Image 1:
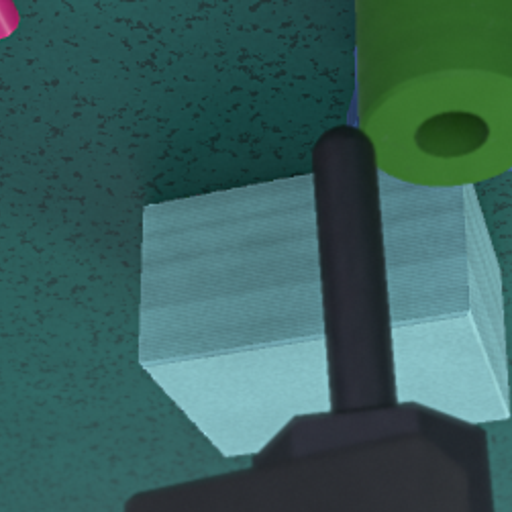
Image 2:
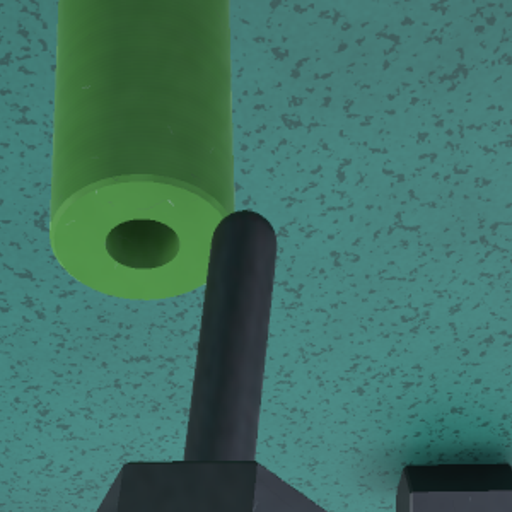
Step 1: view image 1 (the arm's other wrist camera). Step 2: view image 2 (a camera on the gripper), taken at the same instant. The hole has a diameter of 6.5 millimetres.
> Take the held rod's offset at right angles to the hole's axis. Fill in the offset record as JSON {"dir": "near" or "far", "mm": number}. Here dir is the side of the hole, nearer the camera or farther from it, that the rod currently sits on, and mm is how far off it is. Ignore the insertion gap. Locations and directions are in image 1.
{"dir": "near", "mm": 5.5}
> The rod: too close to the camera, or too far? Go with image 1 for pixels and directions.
Too close
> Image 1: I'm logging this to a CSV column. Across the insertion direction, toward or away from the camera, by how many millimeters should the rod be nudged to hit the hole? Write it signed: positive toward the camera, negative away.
-5.5
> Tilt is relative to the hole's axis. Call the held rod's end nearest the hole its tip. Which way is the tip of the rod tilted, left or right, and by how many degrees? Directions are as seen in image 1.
Left, 3 degrees
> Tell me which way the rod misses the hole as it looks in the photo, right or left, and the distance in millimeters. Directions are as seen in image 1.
Left, 9.3 millimeters
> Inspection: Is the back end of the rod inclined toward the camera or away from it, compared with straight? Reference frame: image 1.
The back end is inclined 6° away from the camera.
